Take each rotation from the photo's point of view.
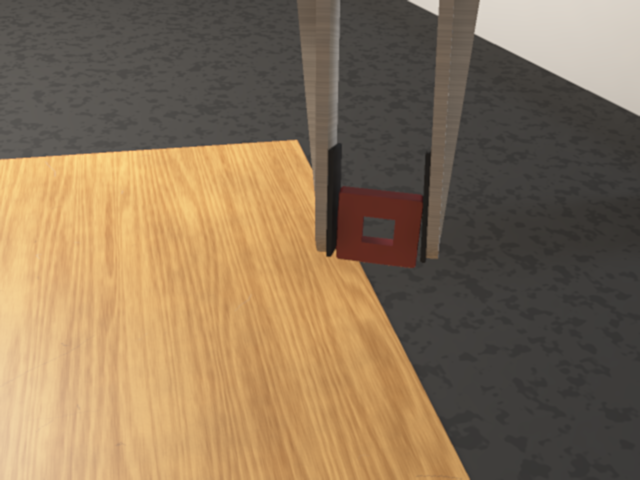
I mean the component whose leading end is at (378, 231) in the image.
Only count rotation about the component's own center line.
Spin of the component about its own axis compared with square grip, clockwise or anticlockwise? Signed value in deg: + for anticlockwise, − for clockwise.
-4
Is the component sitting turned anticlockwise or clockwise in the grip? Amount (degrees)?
4° clockwise
